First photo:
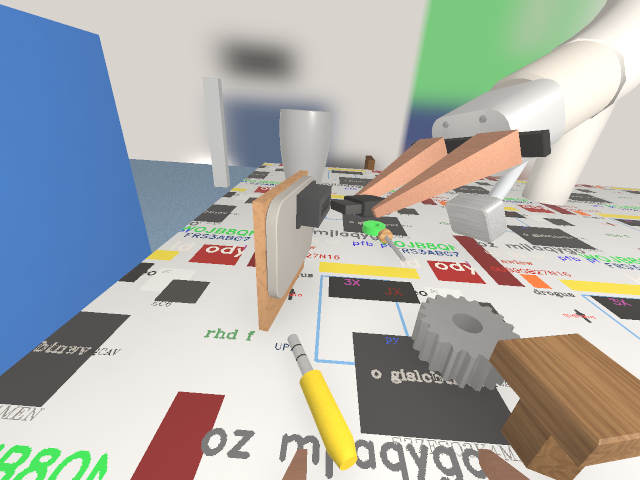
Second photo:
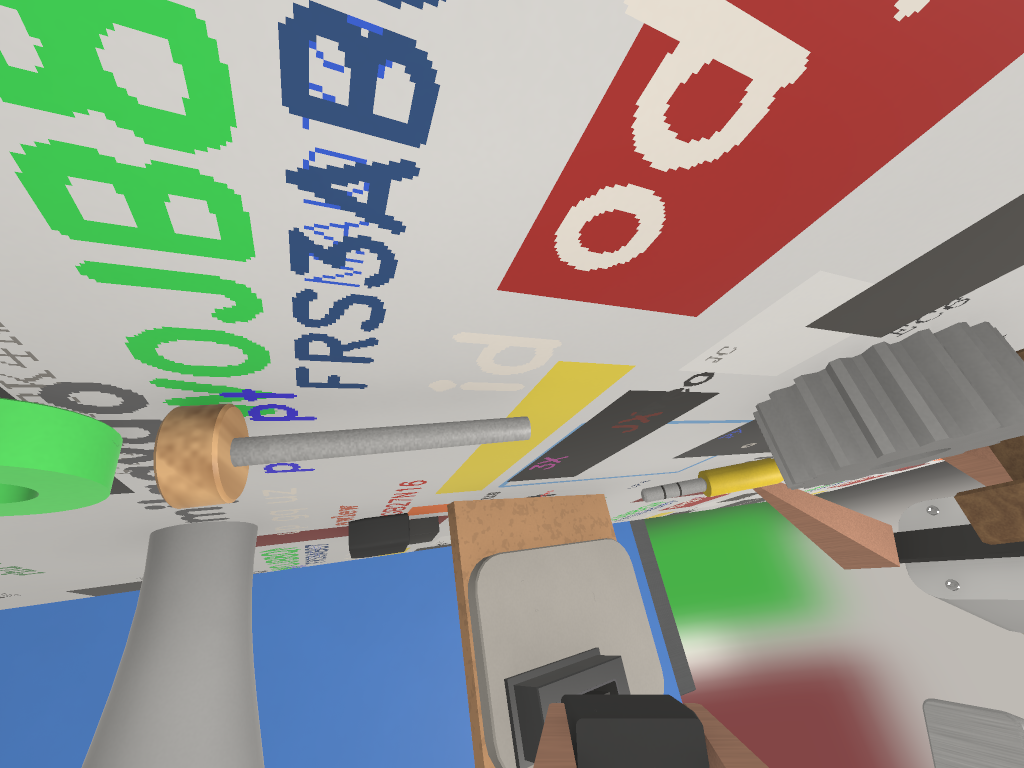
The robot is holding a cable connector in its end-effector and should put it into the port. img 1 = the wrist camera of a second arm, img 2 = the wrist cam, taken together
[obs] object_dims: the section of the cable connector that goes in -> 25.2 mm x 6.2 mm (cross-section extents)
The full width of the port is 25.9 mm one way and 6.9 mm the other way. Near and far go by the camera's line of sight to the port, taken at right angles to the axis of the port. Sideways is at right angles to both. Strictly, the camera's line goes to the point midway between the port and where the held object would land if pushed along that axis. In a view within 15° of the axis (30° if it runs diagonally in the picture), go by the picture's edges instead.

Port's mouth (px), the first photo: (325, 205)
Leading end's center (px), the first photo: (337, 207)
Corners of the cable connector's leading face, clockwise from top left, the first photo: (330, 200), (345, 205), (345, 215), (330, 208)
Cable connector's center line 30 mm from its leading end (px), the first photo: (375, 204)
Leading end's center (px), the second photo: (609, 707)
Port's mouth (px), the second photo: (590, 705)
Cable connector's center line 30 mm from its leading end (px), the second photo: (637, 741)
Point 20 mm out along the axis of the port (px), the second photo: (638, 711)
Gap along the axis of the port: 0.84 cm
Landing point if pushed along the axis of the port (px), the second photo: (590, 704)
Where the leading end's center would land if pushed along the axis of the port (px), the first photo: (325, 205)
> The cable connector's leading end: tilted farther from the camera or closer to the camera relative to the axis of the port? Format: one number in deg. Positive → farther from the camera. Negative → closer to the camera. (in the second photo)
32
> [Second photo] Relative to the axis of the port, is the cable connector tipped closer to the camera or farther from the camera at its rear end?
Closer
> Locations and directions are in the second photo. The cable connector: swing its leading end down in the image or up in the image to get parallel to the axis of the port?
Down
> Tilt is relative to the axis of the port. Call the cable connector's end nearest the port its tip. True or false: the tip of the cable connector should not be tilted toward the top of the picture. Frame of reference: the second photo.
True
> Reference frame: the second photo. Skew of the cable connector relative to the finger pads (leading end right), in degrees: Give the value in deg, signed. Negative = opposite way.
0
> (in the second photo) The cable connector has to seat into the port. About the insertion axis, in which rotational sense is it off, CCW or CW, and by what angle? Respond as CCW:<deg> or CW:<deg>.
CW:10
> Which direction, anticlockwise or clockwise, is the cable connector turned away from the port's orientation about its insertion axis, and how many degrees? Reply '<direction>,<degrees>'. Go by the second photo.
clockwise,10
